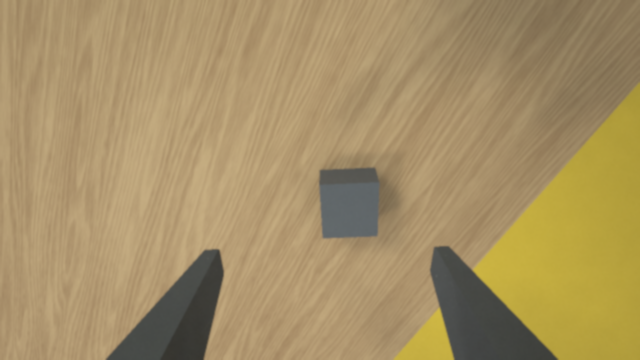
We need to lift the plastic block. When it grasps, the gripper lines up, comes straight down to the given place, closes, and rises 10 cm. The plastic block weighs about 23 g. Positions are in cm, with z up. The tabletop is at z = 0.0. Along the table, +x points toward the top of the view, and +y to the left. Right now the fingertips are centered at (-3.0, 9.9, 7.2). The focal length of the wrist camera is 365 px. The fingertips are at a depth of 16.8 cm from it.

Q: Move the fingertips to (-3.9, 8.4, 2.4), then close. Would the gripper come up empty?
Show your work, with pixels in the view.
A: Open fingertips: (268, 217) and (433, 214)
Their height above the table: 2.4 cm
Way in: clear.
Between the pads: nothing. They close 0.6 cm short of it.
Answer: Yes.

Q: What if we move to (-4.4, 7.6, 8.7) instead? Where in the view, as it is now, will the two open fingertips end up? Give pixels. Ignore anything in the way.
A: (270, 306) and (488, 304)

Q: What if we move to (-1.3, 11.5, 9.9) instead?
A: (157, 276) and (416, 272)

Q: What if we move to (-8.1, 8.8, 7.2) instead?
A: (256, 333) and (438, 331)

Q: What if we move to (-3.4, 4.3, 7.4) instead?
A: (343, 270) and (554, 267)

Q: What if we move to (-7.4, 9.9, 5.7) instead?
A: (239, 301) and (412, 299)

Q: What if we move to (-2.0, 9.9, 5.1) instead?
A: (229, 217) and (423, 214)

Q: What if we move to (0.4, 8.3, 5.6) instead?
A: (256, 179) and (470, 175)
